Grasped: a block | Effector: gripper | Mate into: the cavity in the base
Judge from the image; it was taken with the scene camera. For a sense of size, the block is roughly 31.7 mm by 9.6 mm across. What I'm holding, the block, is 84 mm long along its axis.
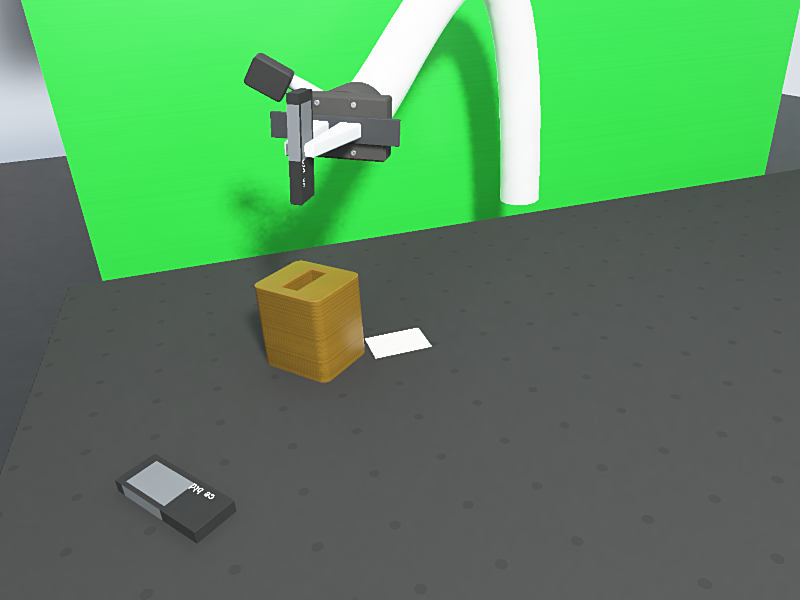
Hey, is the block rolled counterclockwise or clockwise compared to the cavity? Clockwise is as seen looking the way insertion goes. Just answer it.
counterclockwise

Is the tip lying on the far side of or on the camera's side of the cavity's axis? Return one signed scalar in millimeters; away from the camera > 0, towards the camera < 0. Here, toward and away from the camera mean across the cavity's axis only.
0.3
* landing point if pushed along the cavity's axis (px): [312, 277]
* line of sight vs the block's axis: 74 degrees
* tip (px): [302, 199]
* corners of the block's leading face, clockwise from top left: [290, 204], [303, 193], [314, 194], [302, 205]
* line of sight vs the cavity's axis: 66 degrees
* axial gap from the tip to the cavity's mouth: 69.3 mm

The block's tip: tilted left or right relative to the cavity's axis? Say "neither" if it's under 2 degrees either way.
left

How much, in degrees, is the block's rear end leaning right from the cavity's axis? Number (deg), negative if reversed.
5

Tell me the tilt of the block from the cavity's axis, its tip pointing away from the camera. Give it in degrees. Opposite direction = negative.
-1

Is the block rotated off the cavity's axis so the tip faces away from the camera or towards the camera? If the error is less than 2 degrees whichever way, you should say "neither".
neither
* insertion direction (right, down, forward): [0.05, 0.89, 0.45]
